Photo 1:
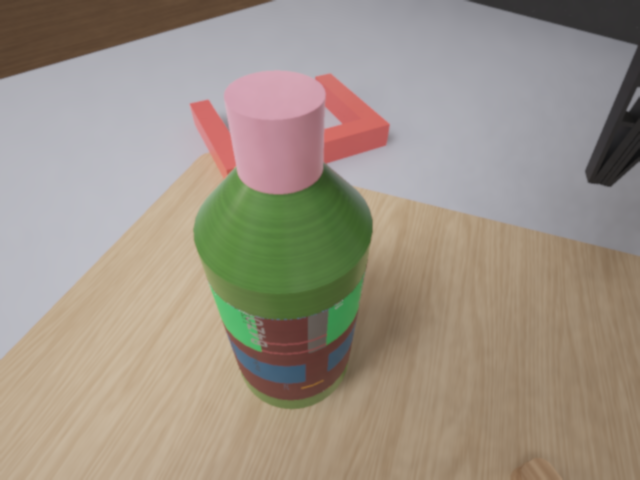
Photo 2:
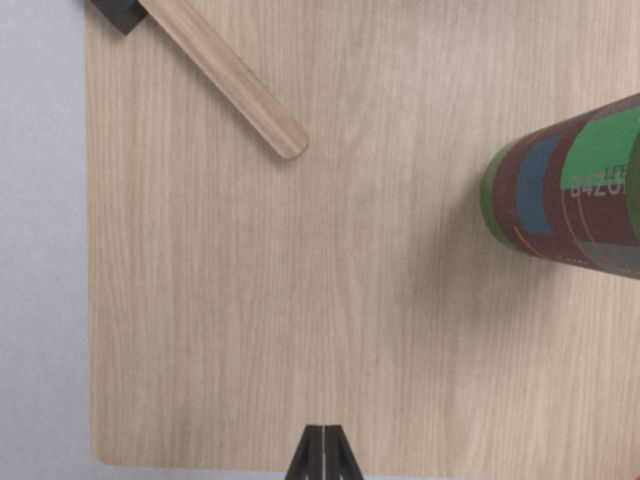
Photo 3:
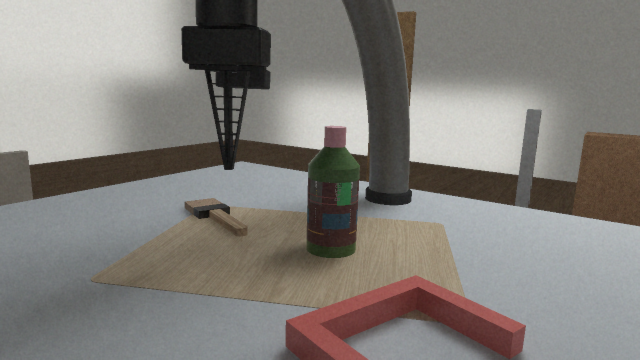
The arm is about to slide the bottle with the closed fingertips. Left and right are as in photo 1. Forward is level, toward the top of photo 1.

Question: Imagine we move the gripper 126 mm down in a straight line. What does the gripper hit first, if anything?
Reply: The table
